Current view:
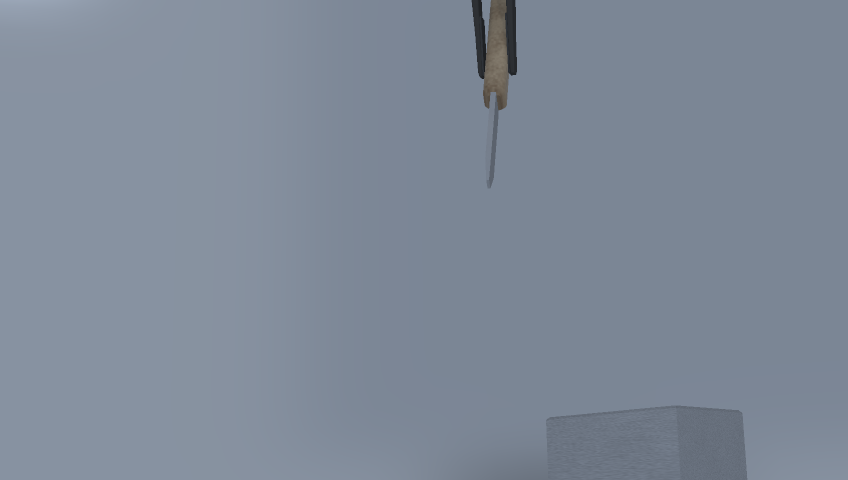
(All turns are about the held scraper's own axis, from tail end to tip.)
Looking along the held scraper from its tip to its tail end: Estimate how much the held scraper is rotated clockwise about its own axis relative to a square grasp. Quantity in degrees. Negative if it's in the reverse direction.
9

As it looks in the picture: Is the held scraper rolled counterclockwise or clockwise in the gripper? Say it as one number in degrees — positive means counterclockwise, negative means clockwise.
-9

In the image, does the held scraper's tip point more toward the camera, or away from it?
Toward

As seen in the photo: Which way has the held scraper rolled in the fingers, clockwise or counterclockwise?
Clockwise
